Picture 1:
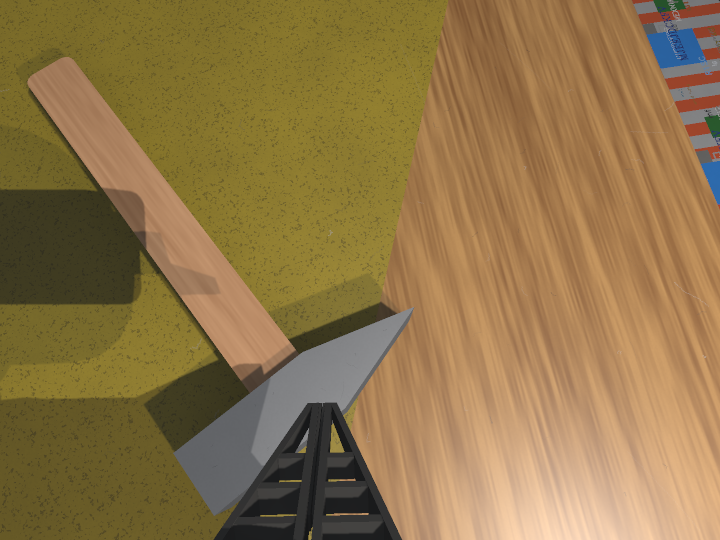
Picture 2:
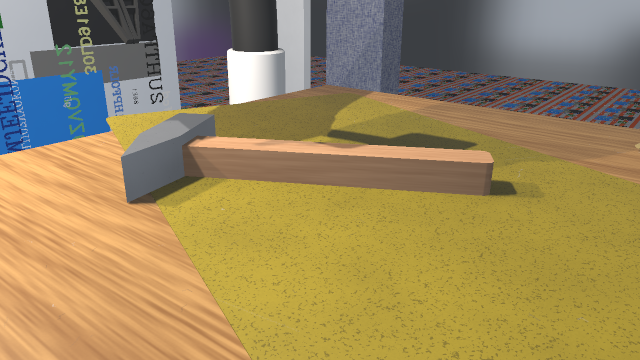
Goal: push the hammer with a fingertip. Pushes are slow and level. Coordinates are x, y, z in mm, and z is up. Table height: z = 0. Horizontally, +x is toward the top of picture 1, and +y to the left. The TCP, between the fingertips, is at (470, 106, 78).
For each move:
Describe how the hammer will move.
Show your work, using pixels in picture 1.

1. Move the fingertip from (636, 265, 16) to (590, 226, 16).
Center of mass: (275, 387)
Path: (1, 53) to (67, 138)
Looking along the push, its line passes 5 mm right of the center of mass.
The fingertip meets that side 37° from head-on, so it slides along it, and the force ends up near the center of mass.
Answer: It slides along with almost no turn.
